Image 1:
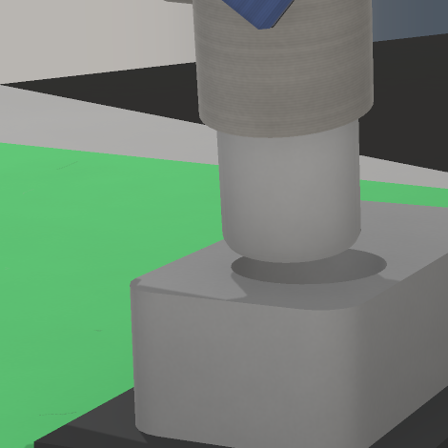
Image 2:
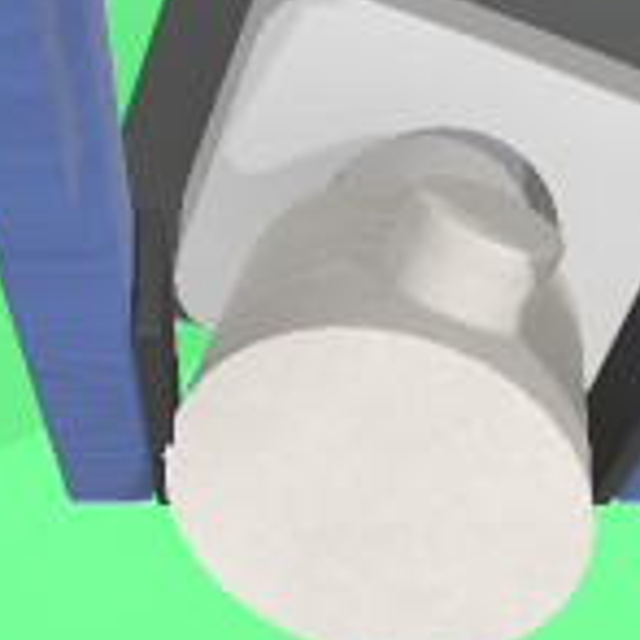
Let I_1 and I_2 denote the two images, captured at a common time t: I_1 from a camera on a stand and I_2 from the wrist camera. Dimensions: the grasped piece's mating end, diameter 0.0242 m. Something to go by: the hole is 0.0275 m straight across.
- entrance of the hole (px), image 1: (309,264)
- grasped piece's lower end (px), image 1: (292,236)
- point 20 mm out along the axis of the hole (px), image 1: (307,152)
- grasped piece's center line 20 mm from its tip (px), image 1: (287,128)
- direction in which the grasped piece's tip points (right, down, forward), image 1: [0.02, 0.92, 0.39]
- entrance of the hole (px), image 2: (440,241)
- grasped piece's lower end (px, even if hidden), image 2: (425,237)
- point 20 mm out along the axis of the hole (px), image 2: (462,311)
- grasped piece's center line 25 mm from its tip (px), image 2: (409,328)
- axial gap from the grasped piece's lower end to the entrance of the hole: 5.6 mm
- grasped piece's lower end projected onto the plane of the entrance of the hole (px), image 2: (420,220)
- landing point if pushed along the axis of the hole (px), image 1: (292,267)
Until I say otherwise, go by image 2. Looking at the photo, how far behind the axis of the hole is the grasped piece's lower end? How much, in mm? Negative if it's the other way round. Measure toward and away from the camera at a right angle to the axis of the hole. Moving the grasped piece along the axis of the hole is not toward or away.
-3.2
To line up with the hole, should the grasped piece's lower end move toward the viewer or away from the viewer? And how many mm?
3.2 mm away
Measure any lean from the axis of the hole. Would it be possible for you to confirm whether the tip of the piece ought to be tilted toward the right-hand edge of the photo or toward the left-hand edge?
It ought to be tilted toward the left-hand edge.
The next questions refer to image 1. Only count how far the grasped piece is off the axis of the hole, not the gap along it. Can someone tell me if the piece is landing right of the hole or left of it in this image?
It's landing left of it.
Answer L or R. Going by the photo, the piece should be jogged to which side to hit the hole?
R
